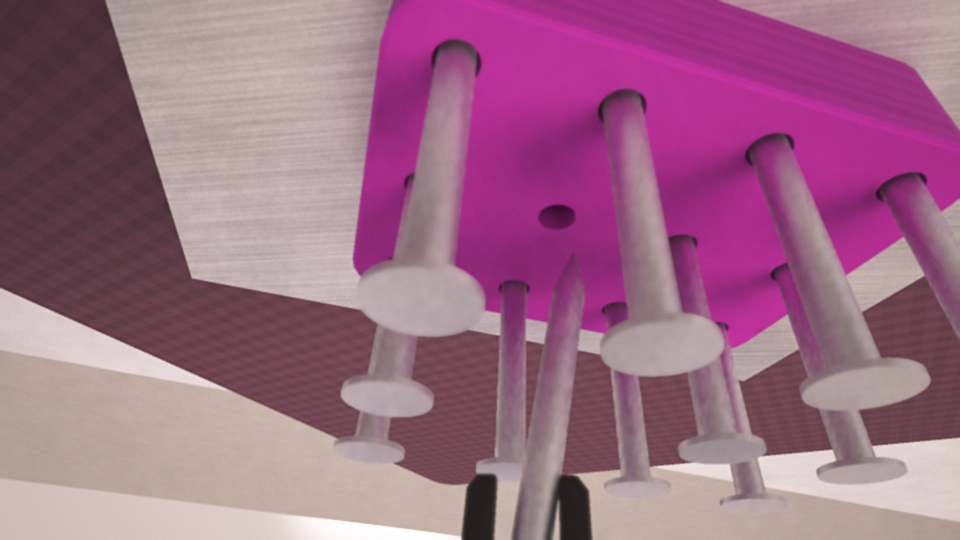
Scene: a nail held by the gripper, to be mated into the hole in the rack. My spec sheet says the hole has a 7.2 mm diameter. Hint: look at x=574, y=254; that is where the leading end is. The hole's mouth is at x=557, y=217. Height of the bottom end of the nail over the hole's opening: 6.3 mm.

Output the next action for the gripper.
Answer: Tilt the nail's rear end 9° right, pivoting on its leading end. Shift the nail 3 mm left and 4 mm to the near side. Then guide it straight in.
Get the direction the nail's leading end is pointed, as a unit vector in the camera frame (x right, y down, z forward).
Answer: [0.22, -0.81, 0.55]
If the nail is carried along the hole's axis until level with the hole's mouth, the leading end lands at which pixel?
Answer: x=572, y=228
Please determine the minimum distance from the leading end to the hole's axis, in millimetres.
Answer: 5
